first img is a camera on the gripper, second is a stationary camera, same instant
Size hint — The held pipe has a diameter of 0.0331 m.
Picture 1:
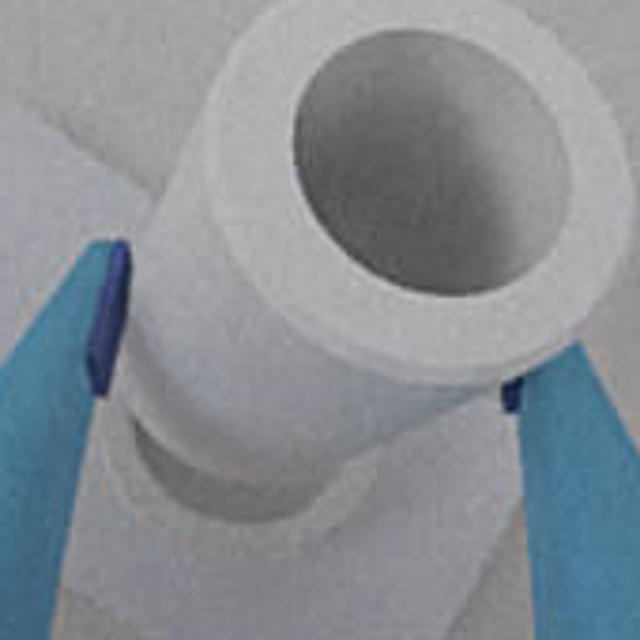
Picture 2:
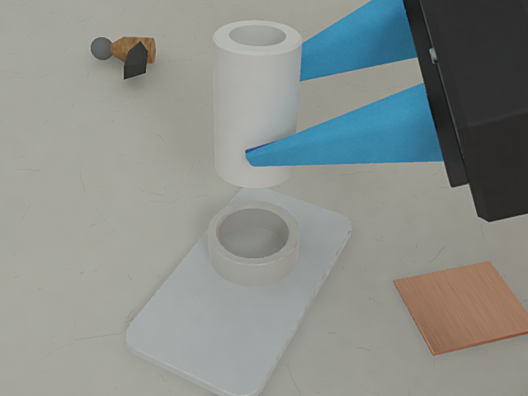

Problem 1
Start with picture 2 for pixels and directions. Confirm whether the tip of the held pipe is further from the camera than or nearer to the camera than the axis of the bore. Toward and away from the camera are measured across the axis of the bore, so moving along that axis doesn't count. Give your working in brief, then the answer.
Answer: Picture 2: tip at x=254, y=165, bore at x=253, y=230
Picture 1: tip at x=257, y=345, bore at x=245, y=417
Let g be the gap along the axis, d the offset away from picture 2's camera, and s the offset to the right in picture 2
s ≈ 0.0 mm
In picture 2 it looks 27.3 mm out along the axis: 0.71 g + 0.71 d = 27.3
In picture 1 it looks -2.9 mm across the axis (right is positive): 0.92 d + 0.39 s = -2.9
Solving: g = 41.6 mm, d = -3.2 mm
Answer: nearer
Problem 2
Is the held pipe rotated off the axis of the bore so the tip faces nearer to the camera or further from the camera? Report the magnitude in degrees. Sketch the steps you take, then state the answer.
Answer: Tip at x=254, y=165
50 mm back along its center line: x=257, y=53
If it were straight, that would be at x=255, y=59
The difference has a component of 7.3 px further from the camera
At about 1.35 px/mm, that's 7.3 / 1.35 = 5.4 mm
Its top leans asin(5.4 / 50) = 6° that way, so its tip points nearer to the camera
Answer: 6° nearer
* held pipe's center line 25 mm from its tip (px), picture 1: x=316, y=286
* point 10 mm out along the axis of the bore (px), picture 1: x=253, y=404
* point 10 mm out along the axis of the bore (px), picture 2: x=253, y=215
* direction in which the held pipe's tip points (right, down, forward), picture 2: [-0.03, 0.81, 0.58]
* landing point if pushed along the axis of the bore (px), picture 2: x=253, y=235
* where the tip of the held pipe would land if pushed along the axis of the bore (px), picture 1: x=224, y=415
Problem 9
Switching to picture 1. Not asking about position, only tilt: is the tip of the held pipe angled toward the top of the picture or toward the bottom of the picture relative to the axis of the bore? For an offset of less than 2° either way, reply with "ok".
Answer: ok
